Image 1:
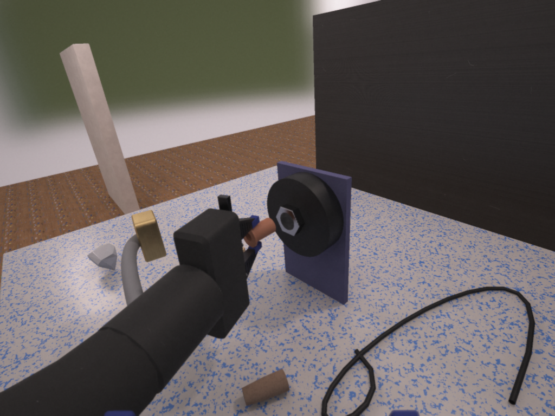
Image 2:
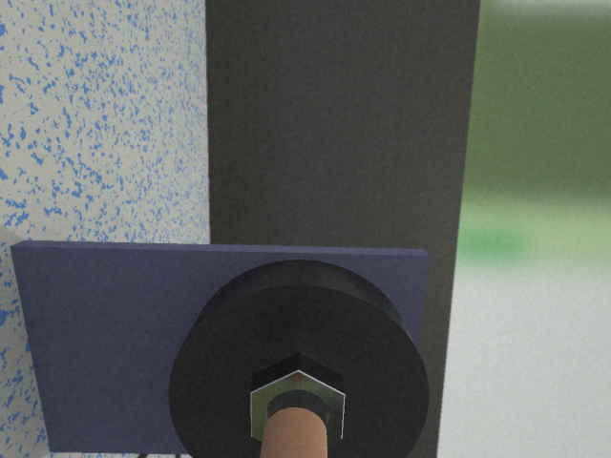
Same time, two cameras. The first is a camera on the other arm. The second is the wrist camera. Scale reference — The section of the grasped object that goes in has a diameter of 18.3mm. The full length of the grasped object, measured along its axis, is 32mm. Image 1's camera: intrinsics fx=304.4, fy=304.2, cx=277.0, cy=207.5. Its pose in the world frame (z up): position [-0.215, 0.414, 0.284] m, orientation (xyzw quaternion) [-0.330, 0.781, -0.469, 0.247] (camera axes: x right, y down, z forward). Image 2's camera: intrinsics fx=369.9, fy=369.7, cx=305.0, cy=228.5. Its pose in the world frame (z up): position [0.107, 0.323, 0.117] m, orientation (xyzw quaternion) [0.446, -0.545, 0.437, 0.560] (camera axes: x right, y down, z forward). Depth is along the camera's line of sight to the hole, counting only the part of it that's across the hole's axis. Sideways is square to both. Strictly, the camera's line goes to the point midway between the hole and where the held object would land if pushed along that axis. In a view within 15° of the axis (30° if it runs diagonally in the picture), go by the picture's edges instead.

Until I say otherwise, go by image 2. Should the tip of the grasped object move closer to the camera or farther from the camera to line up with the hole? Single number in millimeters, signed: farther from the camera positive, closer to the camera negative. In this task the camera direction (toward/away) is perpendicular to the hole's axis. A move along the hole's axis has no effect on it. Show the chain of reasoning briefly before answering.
Image 2: tip at (295, 433), hole at (297, 416)
Image 1: tip at (270, 225), hole at (287, 221)
Let g be the gap along the axis, d the offset away from image 2's camera, and s the offset to the right in image 2
s ≈ -0.4 mm
In image 2 it looks 4.5 mm out along the axis: 0.67 g + 0.74 d = 4.5
In image 1 it looks 18.4 mm out along the axis: 0.79 g - 0.48 d - 0.37 s = 18.4
Solving: g = 17.3 mm, d = -9.6 mm
=> 9.6
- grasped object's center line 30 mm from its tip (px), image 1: (249, 236)
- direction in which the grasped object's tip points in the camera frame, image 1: [0.73, -0.37, 0.58]
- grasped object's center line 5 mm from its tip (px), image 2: (294, 447)
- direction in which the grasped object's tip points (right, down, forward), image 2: [0.02, -0.25, 0.97]
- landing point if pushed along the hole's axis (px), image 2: (296, 393)
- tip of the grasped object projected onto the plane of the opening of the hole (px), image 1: (281, 219)

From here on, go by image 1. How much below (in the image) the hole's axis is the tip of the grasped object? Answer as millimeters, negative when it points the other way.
-5.4

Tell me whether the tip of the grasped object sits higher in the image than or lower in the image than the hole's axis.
higher

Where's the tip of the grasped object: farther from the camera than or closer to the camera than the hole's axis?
farther

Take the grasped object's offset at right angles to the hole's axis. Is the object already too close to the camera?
No
